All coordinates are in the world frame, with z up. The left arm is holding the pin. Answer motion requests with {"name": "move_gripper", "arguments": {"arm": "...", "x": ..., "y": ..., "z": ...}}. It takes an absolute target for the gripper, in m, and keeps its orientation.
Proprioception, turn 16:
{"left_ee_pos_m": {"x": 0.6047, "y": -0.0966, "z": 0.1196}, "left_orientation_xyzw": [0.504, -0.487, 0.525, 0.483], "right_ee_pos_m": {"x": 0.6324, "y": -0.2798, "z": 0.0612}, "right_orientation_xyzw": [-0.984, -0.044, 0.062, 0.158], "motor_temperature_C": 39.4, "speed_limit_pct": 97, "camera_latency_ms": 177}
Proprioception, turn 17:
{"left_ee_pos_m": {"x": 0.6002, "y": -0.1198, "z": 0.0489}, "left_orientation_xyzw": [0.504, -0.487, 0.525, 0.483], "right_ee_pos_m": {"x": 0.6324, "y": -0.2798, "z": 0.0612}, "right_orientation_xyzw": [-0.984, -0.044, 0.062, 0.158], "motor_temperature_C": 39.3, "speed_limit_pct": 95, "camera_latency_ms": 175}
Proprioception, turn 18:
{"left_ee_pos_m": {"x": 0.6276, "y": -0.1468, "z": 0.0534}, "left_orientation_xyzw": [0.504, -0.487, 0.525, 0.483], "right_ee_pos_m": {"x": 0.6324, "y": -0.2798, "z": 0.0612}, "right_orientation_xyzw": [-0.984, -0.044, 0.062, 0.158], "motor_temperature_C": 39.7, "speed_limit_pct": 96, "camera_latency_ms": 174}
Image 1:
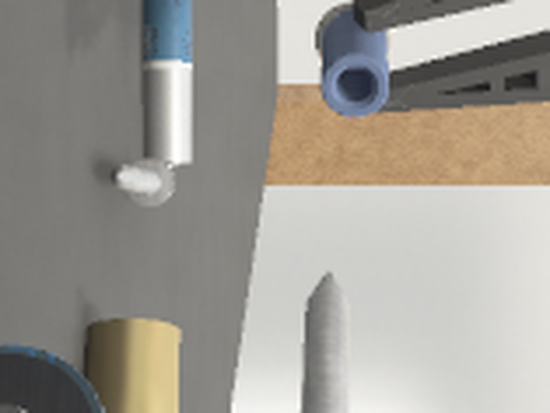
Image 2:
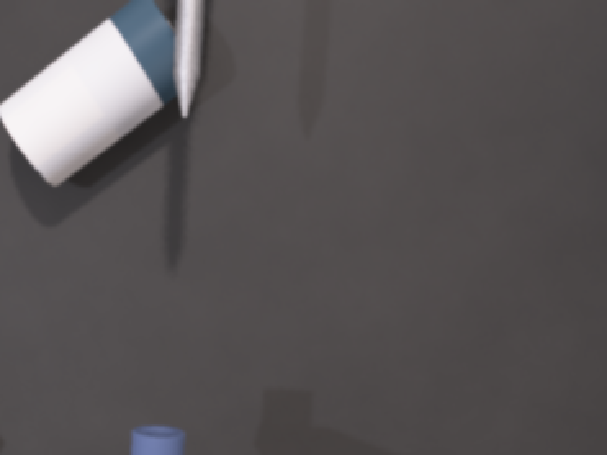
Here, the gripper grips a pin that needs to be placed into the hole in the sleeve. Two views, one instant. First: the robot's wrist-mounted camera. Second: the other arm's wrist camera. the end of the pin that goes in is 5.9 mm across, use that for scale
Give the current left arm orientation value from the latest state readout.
[0.504, -0.487, 0.525, 0.483]
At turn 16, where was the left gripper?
{"x": 0.6047, "y": -0.0966, "z": 0.1196}
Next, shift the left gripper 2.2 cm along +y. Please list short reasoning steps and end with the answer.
Now at {"x": 0.6276, "y": -0.1468, "z": 0.0534}
Move by {"x": 0.0000, "y": 0.0220, "z": 0.0000}
x: 0.6276 + 0.0000 = 0.6276
y: -0.1468 + 0.0220 = -0.1248
z: 0.0534 + 0.0000 = 0.0534
Final answer: {"name": "move_gripper", "arguments": {"arm": "left", "x": 0.6276, "y": -0.1248, "z": 0.0534}}
